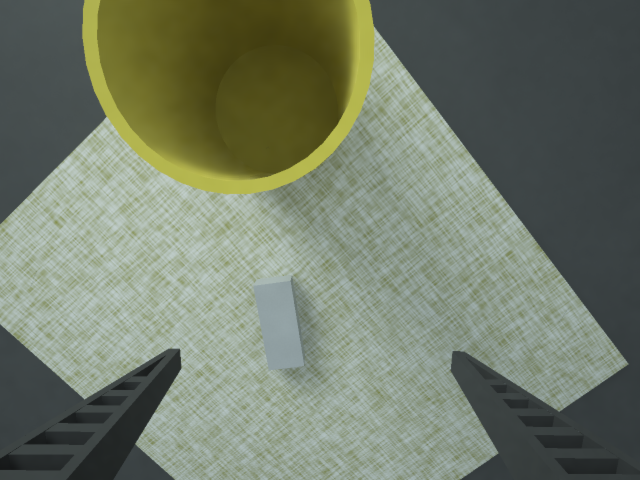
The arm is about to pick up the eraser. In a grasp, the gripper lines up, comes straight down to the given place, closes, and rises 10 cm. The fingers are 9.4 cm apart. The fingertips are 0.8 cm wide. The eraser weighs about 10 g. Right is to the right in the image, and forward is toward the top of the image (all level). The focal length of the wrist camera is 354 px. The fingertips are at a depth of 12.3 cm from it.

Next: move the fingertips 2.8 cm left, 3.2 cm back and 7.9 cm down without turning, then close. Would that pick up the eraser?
Yes

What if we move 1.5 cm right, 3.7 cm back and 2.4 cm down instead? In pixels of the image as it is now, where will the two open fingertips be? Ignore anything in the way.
(243, 406) and (460, 408)

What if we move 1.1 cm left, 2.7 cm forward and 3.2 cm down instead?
(179, 258) and (402, 260)

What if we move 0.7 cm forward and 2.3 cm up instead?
(147, 378) and (483, 380)
